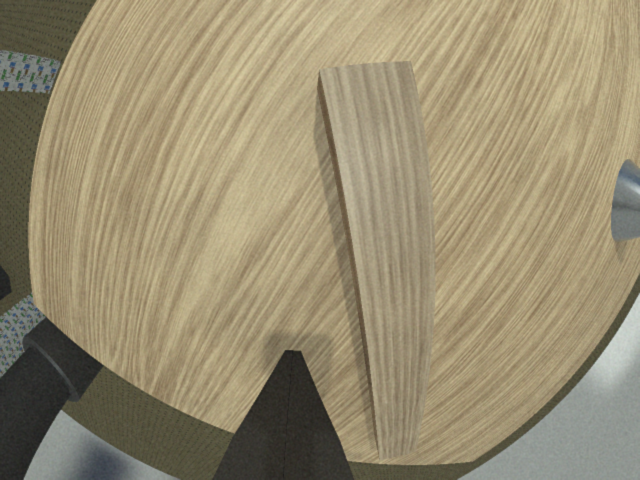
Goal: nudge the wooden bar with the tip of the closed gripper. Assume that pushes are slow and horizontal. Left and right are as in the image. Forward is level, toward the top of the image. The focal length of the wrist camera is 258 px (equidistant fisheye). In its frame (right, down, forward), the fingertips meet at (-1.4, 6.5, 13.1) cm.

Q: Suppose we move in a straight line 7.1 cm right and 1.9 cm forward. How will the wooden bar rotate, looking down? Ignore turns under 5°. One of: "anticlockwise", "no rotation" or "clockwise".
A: clockwise
